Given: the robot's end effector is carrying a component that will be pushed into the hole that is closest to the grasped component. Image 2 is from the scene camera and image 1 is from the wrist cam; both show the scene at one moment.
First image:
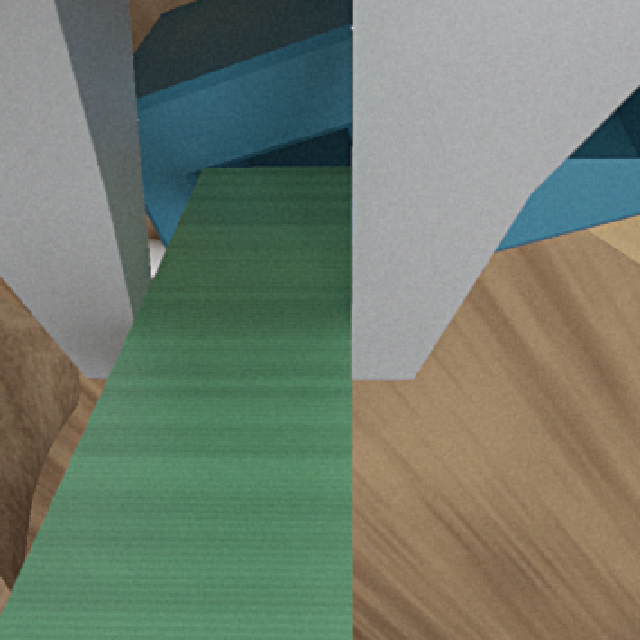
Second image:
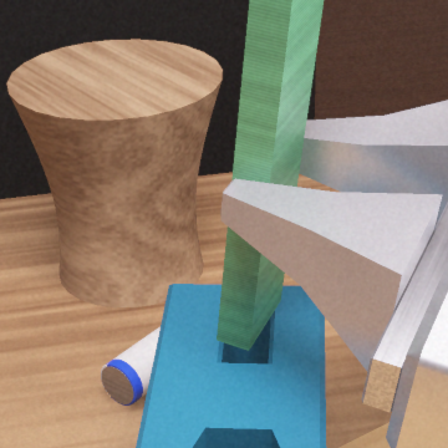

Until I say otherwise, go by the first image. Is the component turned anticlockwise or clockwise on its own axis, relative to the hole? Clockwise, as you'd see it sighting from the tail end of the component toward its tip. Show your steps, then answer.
Across its tip, its midline runs from [205, 195] to [351, 194]
Matched to the hole, that would run from [211, 217] to [347, 171]
So it's rolled about 18° clockwise
=> Clockwise
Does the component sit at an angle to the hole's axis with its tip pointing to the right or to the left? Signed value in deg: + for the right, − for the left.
0
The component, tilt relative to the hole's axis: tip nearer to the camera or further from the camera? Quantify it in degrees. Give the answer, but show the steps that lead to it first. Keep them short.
If it were straight, the component would be seen about 29° from end-on
It's seen about 21° from end-on
Its tail end leans 29 - 21 = 8° nearer to the camera, so its tip points further from the camera
=> Further, 8°
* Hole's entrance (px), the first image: [282, 187]
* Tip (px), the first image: [278, 194]
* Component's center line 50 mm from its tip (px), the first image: [240, 376]
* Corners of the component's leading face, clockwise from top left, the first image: [202, 167], [351, 167], [351, 220], [208, 221]
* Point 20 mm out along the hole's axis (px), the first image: [266, 257]
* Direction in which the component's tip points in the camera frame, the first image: [0.03, -0.55, 0.84]
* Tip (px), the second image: [249, 320]
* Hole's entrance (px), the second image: [247, 331]
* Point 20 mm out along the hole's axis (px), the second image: [246, 261]
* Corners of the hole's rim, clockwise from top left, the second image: [227, 303], [271, 304], [268, 361], [221, 360]
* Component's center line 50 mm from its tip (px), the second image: [271, 139]
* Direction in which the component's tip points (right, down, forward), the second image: [-0.07, 0.76, 0.65]
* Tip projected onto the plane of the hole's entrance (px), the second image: [249, 331]
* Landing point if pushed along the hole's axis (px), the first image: [280, 184]
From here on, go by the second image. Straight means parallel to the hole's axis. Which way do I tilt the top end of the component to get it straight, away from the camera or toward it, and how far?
Away from the camera, 5 degrees
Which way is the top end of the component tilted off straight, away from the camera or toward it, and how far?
Toward the camera, 5 degrees
